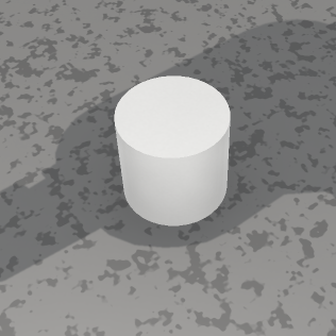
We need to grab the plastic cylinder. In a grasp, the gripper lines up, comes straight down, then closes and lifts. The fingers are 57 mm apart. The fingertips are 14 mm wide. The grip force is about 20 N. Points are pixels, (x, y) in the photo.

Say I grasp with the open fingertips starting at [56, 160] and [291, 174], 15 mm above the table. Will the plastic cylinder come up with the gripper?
Yes.
